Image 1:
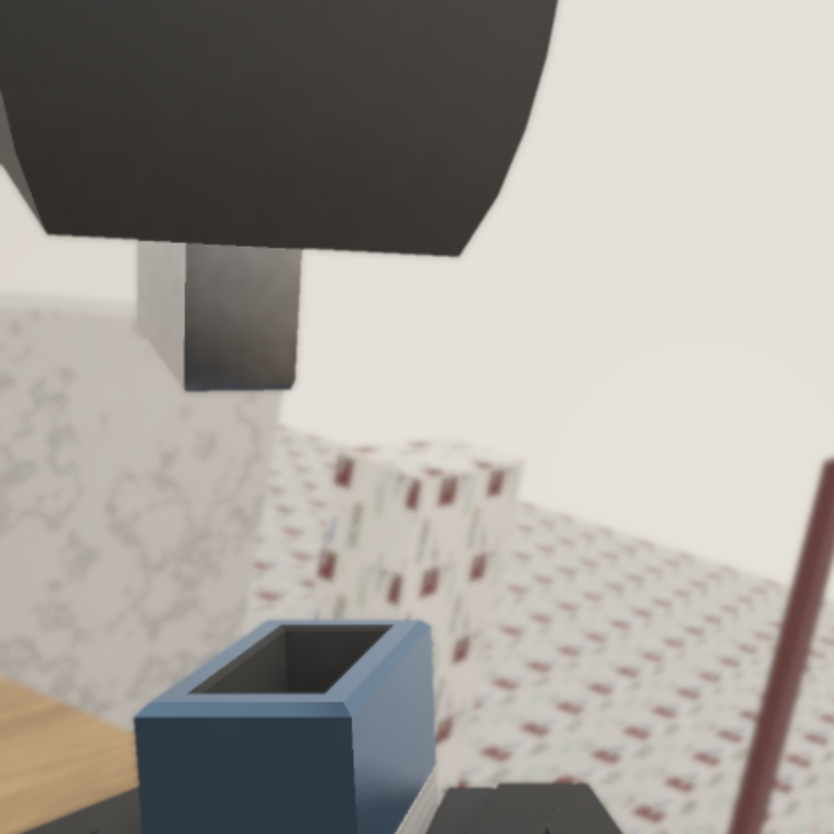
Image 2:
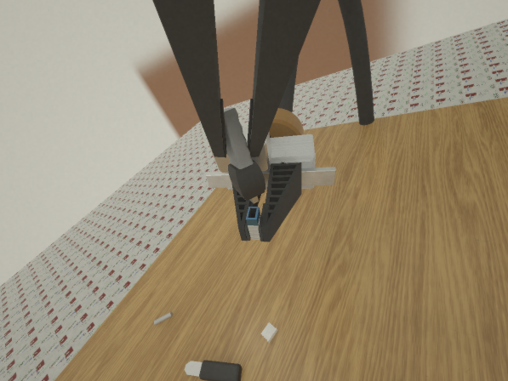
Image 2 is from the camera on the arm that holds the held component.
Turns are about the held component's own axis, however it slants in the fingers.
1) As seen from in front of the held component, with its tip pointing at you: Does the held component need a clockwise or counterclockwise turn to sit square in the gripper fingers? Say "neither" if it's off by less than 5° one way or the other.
Counterclockwise
